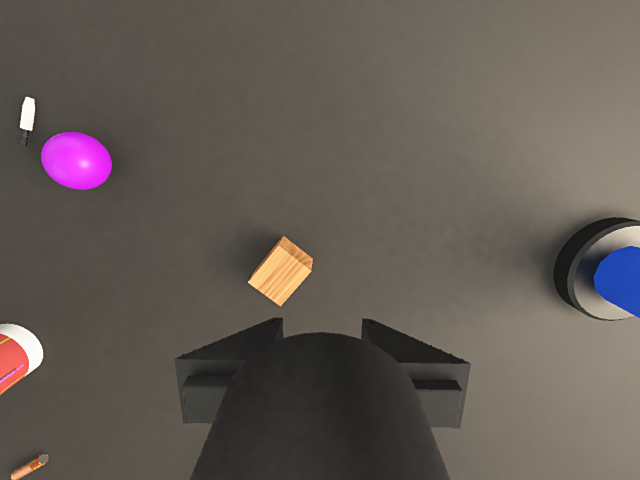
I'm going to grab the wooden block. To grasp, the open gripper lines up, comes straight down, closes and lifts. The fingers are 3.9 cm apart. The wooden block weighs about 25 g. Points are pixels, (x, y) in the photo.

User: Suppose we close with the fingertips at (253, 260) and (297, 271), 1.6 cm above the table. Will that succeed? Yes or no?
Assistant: No
